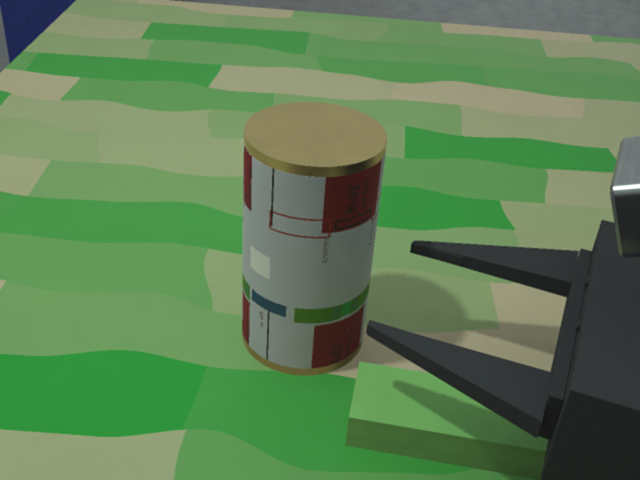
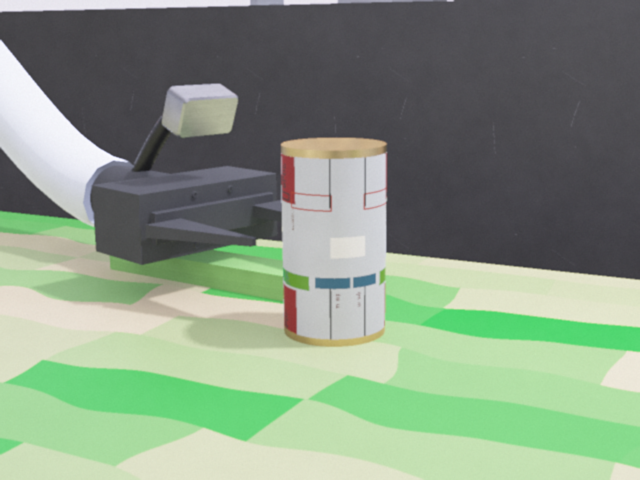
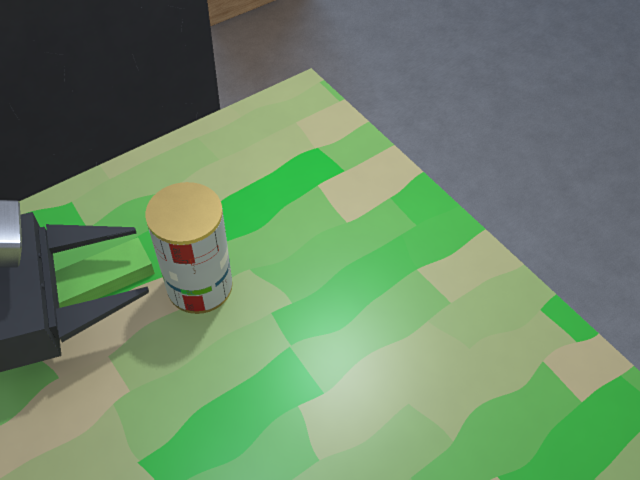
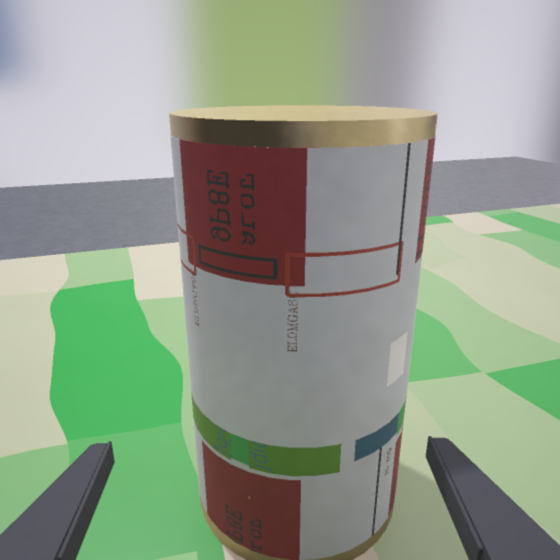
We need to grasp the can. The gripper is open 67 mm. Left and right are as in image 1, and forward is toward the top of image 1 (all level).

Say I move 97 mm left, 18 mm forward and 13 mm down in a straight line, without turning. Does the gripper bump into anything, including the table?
Yes.
